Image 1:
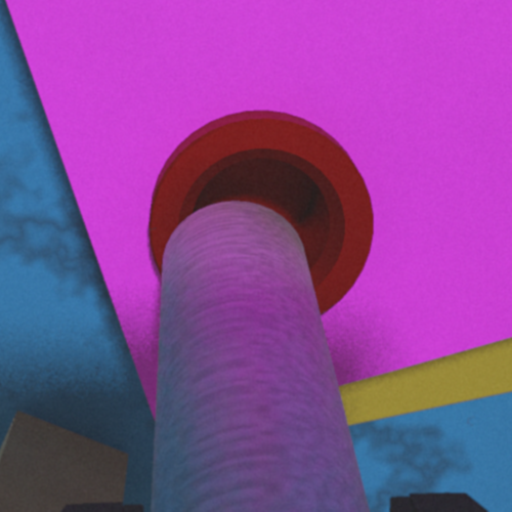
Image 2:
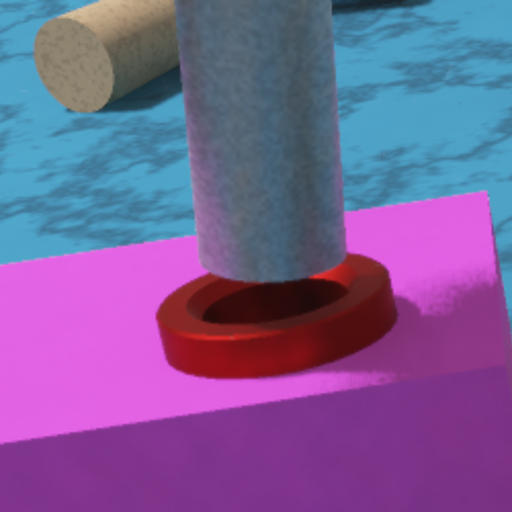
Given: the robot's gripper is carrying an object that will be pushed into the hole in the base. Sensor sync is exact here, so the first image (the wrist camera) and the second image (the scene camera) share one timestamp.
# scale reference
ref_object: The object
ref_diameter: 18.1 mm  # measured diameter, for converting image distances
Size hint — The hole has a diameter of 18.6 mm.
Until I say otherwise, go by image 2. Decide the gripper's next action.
Swing the object's tail end 7.2° left and 2.8° farther from the camera, pivoting on its tip. Shift the object 1 mm left and 5 mm farther from the camera. Then push it straight in.
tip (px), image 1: (234, 266)
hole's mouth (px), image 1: (261, 229)
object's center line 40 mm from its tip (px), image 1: (256, 487)
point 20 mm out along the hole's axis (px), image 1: (274, 287)
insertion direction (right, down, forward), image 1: [-0.01, -0.23, 0.97]
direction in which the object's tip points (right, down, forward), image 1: [-0.02, -0.36, 0.93]
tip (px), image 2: (273, 255)
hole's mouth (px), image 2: (272, 291)
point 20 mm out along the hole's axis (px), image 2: (239, 138)
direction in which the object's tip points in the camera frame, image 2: [-0.01, 0.87, 0.49]
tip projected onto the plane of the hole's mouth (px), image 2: (283, 301)
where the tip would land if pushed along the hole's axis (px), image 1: (232, 249)
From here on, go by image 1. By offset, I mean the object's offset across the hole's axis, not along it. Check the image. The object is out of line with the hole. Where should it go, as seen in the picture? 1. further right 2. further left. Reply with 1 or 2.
1
